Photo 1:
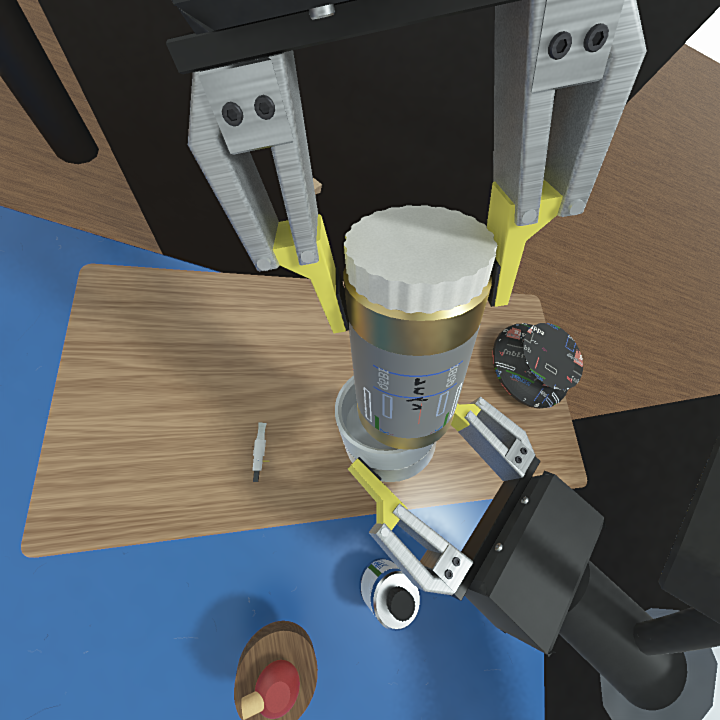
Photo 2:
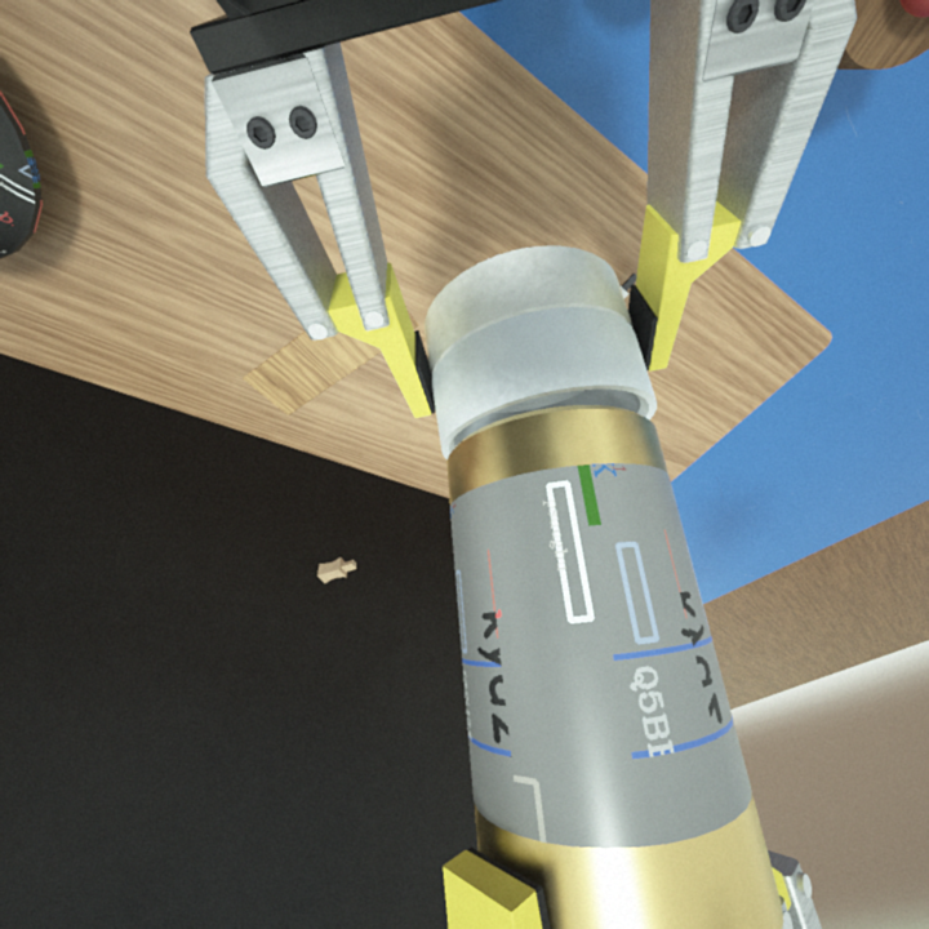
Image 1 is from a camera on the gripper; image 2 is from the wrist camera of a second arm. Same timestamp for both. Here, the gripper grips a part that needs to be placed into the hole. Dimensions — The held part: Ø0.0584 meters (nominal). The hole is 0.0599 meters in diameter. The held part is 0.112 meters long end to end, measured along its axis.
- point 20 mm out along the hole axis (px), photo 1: (384, 386)
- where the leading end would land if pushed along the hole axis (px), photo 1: (405, 414)
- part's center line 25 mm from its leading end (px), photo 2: (562, 535)
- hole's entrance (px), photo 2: (546, 436)
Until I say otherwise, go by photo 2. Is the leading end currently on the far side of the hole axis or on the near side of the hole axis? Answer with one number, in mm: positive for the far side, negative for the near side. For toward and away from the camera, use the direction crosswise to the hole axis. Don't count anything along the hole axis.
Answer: -14
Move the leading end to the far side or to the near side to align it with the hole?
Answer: far side
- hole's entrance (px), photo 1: (386, 404)
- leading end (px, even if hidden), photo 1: (404, 406)
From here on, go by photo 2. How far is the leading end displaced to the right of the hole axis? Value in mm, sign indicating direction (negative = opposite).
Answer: 0
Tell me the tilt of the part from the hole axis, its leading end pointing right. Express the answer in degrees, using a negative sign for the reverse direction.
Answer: 3
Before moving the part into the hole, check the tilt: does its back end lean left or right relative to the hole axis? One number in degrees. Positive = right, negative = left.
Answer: -3
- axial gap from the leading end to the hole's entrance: 8 mm
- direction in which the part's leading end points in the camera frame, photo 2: [-0.10, -0.94, 0.34]
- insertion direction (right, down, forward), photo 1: [0.10, 0.65, 0.75]
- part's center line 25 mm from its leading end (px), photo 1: (406, 382)
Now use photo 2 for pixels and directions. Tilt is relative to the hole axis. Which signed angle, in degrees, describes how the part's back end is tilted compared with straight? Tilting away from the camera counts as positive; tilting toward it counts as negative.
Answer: -3°
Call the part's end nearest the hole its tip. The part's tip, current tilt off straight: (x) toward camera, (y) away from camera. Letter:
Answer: y
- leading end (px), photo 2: (547, 448)
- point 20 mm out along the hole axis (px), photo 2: (560, 496)
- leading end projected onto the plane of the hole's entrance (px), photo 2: (541, 421)
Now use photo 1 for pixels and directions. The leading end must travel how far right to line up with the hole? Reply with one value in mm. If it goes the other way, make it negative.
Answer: -12
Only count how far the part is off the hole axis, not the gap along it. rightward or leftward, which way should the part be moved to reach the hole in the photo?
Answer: leftward
